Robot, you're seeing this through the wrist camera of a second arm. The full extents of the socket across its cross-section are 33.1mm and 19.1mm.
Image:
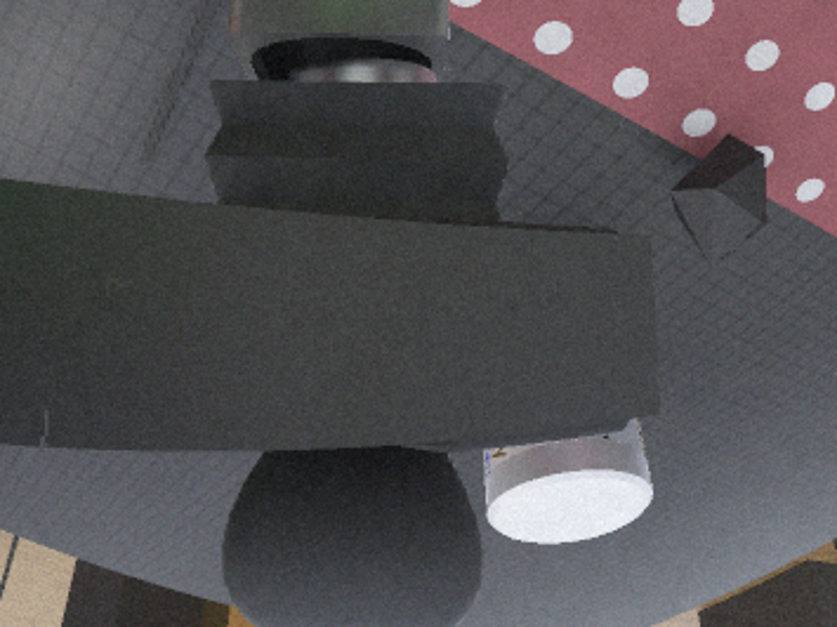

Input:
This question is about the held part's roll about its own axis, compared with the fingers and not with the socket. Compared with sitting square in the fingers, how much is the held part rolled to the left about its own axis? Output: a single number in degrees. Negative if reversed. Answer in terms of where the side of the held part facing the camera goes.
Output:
28

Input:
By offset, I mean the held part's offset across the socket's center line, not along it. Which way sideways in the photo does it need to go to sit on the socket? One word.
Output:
left

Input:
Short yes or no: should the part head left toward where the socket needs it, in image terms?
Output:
Yes

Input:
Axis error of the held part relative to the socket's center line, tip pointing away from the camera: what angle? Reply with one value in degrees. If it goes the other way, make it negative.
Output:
0

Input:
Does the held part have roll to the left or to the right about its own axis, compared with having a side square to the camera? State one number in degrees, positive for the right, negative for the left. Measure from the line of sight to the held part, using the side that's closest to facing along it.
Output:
-1
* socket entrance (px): (342, 82)
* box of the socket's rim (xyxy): [259, 40, 422, 114]
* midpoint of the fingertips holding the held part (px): (394, 346)
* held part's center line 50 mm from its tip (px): (357, 501)
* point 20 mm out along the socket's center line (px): (338, 243)
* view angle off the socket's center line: 74 deg
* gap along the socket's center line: 1.4 mm
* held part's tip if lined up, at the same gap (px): (342, 93)
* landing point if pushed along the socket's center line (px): (363, 82)
